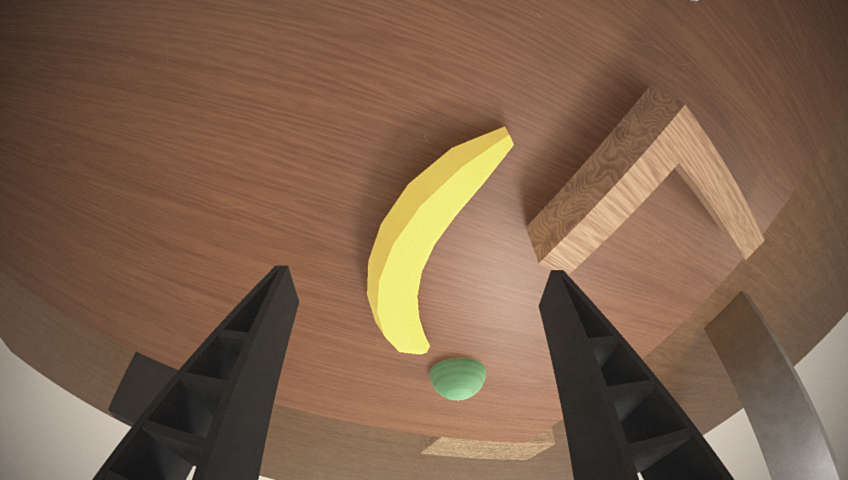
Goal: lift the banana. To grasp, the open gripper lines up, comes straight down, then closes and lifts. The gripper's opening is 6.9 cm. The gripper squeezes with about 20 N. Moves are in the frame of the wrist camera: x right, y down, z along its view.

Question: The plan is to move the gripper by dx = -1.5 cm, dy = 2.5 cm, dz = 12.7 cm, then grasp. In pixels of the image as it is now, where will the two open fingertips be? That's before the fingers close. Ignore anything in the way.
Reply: (343, 298) and (452, 300)

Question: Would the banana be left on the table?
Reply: No.

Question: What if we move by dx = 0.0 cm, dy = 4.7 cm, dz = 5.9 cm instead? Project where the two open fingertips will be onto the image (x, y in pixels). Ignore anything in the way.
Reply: (345, 370) and (496, 372)

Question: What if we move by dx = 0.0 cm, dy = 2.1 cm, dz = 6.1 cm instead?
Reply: (344, 315) and (497, 317)

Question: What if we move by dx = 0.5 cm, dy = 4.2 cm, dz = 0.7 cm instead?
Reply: (326, 412) and (543, 412)

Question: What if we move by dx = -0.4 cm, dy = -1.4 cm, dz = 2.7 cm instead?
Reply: (309, 234) and (507, 238)

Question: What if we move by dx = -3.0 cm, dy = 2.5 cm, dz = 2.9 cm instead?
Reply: (252, 336) and (433, 347)

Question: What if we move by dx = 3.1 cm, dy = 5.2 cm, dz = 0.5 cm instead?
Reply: (408, 447) and (610, 431)

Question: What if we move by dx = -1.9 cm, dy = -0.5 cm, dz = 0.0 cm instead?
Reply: (234, 263) and (476, 270)
